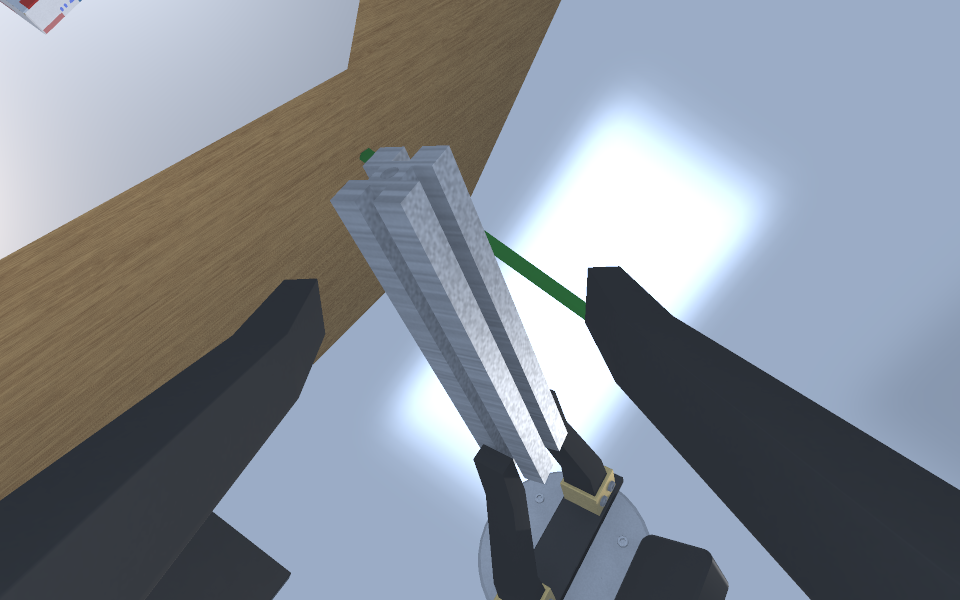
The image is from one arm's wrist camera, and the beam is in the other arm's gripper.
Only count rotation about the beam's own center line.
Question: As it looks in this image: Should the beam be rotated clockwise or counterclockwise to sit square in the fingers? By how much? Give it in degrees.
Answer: Clockwise, 7°
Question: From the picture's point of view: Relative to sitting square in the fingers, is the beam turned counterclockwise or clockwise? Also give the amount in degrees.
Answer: Counterclockwise, 7°
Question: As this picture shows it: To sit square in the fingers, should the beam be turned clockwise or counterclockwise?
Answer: Clockwise
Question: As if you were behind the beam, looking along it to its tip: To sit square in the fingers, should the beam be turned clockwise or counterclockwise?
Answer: Counterclockwise
